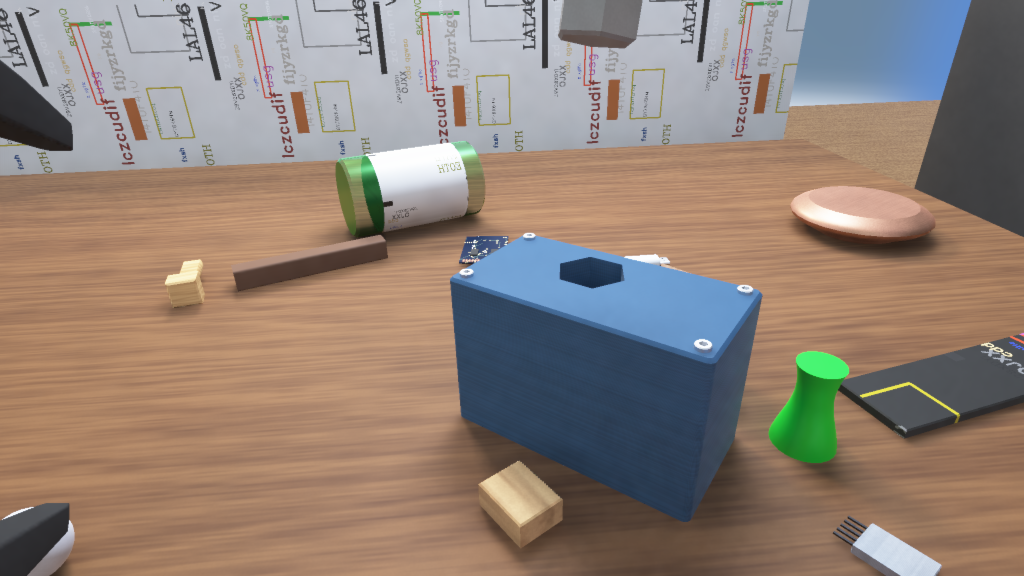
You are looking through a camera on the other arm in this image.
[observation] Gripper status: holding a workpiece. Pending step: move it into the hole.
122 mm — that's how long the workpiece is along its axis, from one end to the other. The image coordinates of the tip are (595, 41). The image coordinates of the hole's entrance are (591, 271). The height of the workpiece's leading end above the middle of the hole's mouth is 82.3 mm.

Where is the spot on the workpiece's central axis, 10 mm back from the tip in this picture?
(600, 8)
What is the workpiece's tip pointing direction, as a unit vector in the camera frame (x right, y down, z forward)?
[-0.12, 0.96, 0.26]
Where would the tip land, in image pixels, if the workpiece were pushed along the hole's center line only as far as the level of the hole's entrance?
(586, 269)
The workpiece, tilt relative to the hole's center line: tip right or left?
left
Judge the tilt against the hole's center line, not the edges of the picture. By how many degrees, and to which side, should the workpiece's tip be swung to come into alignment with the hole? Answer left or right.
7 degrees, right
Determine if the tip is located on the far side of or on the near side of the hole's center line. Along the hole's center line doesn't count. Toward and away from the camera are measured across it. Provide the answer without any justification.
far side
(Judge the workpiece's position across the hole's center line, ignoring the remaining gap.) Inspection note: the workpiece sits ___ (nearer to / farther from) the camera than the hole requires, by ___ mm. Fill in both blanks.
Farther from, 2.3 mm
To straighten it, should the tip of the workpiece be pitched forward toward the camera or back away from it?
The tip should be pitched back away from the camera.
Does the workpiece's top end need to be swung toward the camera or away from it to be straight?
The top end needs to be swung toward the camera.
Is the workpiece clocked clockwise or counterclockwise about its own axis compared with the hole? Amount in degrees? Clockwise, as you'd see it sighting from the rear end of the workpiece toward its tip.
4 degrees counterclockwise
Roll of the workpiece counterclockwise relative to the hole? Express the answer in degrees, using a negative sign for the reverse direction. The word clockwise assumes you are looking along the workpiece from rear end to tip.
4
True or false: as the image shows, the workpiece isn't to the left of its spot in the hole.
False
